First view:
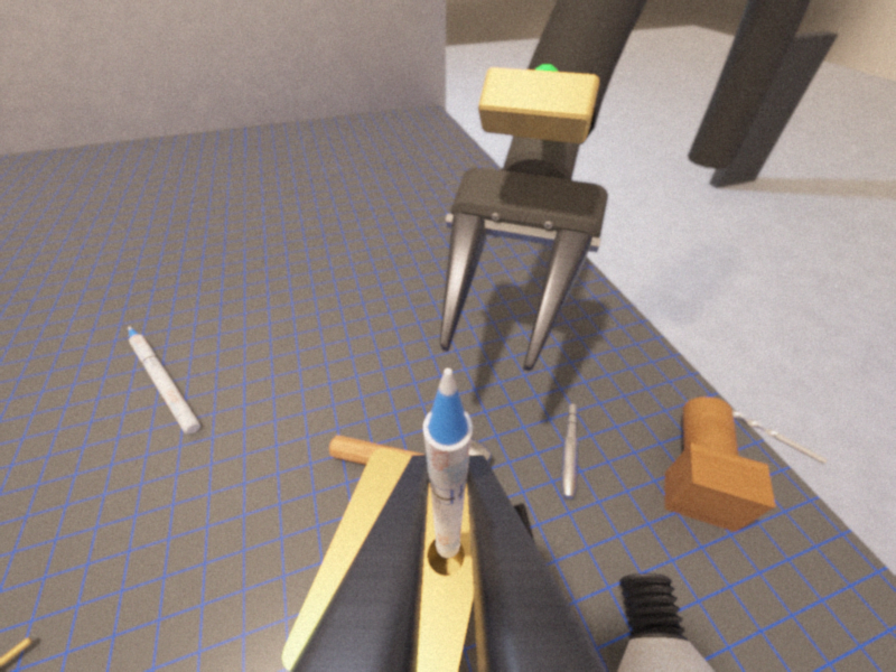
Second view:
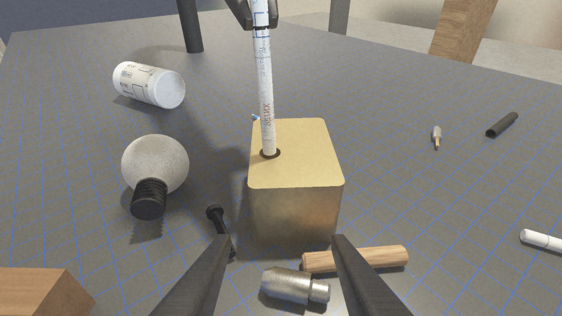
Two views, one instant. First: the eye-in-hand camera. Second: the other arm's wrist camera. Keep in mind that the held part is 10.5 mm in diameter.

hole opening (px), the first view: x=445, y=554
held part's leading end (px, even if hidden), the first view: x=448, y=545
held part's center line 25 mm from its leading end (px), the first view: x=448, y=532
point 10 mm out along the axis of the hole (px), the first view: x=445, y=548
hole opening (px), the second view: x=269, y=152
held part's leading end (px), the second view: x=269, y=152
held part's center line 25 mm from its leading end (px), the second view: x=267, y=123
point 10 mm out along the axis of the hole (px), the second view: x=269, y=142
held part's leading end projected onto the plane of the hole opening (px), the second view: x=269, y=155
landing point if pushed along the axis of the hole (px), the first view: x=448, y=546
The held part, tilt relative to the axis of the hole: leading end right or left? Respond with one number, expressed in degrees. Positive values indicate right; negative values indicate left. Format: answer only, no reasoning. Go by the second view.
1
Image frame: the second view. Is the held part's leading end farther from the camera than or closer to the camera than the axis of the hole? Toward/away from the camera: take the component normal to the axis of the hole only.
closer
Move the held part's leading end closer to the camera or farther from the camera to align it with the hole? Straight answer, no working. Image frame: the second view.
farther
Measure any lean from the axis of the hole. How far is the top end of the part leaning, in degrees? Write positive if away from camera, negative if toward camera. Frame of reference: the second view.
+5°
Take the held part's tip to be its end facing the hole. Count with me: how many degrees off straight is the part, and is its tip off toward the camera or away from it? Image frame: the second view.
5 degrees, toward the camera.
